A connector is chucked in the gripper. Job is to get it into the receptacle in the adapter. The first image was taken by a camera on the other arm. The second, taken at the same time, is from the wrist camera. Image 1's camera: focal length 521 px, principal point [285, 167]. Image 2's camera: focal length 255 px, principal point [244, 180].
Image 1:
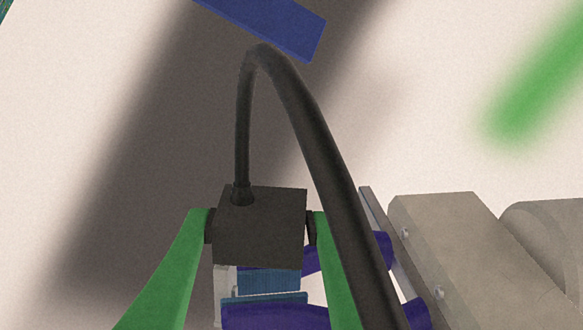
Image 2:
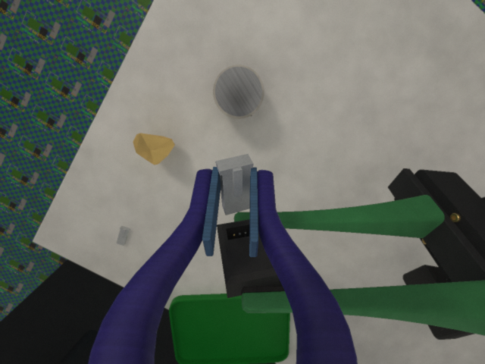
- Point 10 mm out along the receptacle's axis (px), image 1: [243, 264]
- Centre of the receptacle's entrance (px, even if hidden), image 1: [242, 240]
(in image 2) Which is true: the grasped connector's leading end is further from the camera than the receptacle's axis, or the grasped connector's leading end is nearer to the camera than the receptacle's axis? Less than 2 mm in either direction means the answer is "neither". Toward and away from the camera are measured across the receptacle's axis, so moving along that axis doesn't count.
Further
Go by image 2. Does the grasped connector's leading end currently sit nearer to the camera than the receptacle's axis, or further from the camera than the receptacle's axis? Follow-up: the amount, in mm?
6.1 mm further
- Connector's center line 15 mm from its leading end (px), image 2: [235, 183]
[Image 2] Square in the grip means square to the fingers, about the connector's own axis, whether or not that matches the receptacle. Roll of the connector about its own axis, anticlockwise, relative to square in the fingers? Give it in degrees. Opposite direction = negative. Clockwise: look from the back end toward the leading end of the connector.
20
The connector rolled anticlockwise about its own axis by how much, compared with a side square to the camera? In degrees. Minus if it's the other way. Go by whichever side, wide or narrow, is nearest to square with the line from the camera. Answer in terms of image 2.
16
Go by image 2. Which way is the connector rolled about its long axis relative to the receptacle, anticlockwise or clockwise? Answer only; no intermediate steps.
Anticlockwise
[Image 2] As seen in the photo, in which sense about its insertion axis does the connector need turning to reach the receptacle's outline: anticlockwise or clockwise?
clockwise
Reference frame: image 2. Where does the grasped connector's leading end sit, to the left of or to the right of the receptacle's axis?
Left
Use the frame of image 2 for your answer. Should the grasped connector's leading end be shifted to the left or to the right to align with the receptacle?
Right
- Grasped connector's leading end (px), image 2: [235, 207]
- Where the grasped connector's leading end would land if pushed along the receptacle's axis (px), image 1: [224, 238]
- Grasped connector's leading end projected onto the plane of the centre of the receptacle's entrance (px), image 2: [236, 220]
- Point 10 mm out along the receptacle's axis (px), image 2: [239, 218]
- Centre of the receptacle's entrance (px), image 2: [239, 232]
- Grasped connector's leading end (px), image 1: [224, 260]
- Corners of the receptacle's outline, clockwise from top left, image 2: [225, 228], [251, 224], [253, 235], [227, 240]
